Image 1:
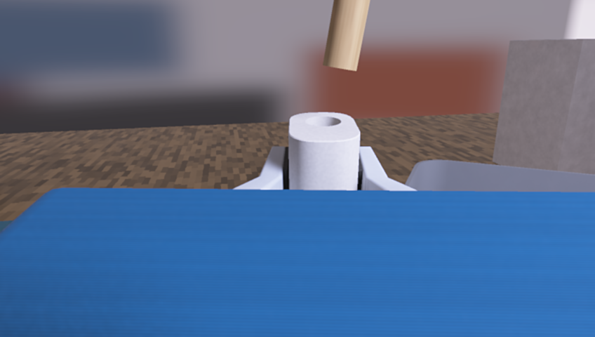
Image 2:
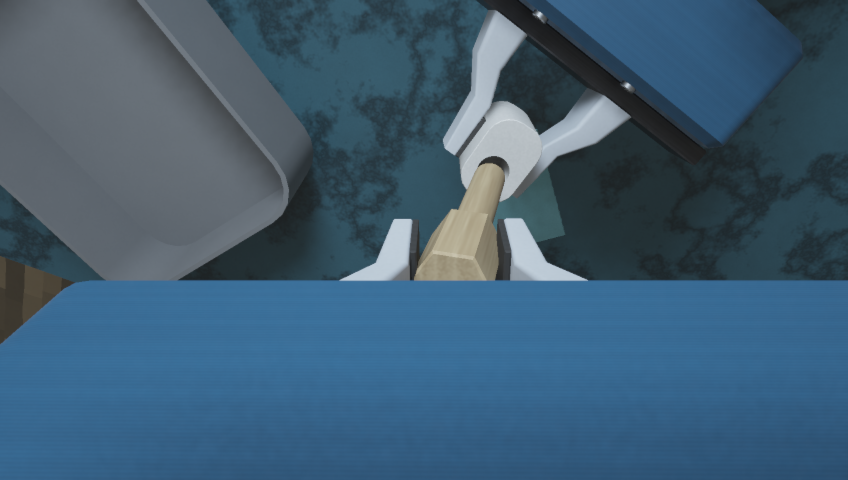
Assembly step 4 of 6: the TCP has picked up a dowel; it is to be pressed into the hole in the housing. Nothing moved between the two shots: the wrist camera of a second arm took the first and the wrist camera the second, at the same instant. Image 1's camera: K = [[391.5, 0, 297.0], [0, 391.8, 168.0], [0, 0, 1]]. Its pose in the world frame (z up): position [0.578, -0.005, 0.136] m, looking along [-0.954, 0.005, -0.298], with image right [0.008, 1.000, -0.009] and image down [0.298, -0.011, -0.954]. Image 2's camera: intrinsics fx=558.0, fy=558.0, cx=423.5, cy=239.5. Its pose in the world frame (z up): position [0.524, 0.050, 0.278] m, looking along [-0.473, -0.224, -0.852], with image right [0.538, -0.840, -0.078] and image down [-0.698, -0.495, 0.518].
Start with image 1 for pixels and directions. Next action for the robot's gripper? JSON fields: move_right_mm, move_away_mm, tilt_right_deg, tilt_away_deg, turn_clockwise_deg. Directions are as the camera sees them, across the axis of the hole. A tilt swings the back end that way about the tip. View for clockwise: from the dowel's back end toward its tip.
{"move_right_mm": -4.1, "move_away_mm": 1.0, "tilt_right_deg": -9, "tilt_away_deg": -8, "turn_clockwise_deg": 0}
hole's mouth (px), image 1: [323, 121]
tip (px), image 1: [339, 68]
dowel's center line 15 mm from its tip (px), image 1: [350, 8]
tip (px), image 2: [489, 178]
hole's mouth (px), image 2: [493, 171]
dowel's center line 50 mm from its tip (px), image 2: [459, 261]
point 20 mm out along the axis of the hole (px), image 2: [499, 195]
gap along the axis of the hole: 15 mm
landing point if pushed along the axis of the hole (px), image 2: [485, 161]
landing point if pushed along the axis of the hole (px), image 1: [337, 122]

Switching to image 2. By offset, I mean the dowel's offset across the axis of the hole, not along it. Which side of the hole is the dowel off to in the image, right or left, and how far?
Left, 2 mm
